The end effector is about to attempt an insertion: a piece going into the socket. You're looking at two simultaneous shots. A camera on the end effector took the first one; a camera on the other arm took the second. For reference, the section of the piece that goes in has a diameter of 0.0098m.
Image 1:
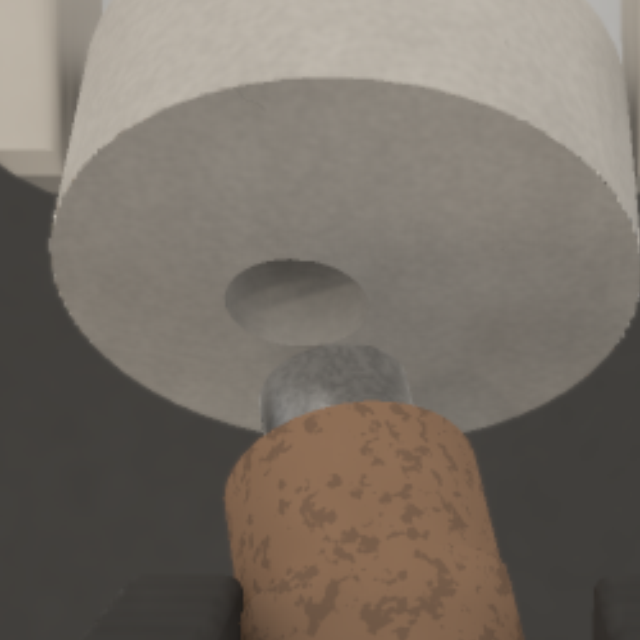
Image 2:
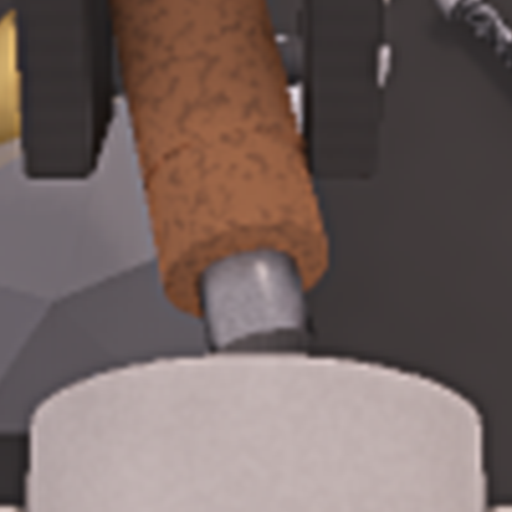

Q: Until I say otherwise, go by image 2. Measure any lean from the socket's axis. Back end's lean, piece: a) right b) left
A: b
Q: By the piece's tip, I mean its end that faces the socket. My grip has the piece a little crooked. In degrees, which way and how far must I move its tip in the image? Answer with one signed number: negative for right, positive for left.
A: 12°
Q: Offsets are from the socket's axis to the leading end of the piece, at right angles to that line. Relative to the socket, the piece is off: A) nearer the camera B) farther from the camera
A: A
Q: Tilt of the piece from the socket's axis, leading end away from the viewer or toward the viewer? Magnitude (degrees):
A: Toward, 1 deg
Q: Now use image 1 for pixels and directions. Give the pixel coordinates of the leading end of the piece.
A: (332,385)
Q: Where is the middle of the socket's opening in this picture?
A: (296,304)
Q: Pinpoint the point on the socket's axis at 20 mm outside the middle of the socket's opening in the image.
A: (276,561)
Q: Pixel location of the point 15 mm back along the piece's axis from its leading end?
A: (371,590)
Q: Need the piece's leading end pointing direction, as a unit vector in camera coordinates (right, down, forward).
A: [-0.20, -0.81, 0.55]
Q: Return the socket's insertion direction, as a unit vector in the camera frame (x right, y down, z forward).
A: [0.00, -0.82, 0.58]
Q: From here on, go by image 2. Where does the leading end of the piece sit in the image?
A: (264,350)
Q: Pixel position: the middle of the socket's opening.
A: (297,440)
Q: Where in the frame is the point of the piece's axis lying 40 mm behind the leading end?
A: (185,6)
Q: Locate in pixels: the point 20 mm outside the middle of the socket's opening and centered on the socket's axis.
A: (295,242)
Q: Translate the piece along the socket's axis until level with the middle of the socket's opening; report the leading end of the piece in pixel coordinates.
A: (264,434)
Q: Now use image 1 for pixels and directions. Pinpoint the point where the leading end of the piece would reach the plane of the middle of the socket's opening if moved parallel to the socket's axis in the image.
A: (338,287)
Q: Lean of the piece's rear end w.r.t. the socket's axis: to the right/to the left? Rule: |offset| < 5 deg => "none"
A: Right
